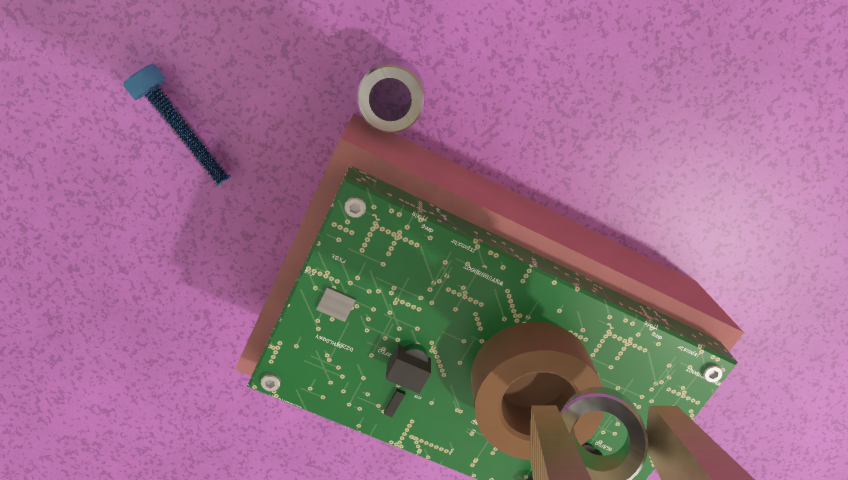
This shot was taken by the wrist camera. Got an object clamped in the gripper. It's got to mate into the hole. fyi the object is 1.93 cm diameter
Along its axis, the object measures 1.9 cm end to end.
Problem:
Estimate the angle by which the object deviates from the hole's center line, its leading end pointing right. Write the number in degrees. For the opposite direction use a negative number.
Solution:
+5.3

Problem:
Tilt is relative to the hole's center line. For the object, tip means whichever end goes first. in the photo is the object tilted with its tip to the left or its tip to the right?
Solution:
right

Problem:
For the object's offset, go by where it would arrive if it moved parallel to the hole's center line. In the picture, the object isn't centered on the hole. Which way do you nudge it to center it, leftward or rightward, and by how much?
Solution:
Leftward, 12.3 mm

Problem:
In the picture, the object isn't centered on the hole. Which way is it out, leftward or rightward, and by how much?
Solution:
Rightward, 12.3 mm

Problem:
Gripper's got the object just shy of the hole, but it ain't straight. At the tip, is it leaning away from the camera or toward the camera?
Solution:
Away

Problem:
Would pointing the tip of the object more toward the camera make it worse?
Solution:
No

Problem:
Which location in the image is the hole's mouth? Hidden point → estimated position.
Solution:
(540, 407)

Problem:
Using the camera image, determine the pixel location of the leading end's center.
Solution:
(600, 428)

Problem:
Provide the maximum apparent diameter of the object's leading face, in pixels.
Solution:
88

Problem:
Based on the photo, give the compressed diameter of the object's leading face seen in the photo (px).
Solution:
81

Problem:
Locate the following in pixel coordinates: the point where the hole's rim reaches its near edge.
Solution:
(529, 376)

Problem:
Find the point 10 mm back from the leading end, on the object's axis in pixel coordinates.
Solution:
(600, 434)

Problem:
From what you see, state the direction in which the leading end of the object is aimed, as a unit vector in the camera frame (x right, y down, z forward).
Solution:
[0.27, 0.14, 0.95]

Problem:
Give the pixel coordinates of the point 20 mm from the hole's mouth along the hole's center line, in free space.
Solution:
(554, 459)

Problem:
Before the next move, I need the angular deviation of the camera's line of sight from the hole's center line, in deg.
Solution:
36.9

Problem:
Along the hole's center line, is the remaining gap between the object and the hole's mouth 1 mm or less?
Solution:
no

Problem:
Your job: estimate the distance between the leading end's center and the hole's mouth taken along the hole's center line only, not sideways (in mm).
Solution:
14.1

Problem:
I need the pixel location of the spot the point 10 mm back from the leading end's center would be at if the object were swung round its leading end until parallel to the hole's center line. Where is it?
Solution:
(612, 457)

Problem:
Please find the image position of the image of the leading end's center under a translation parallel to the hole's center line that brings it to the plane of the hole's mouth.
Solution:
(586, 393)

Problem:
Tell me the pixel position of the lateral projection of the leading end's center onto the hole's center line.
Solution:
(550, 443)
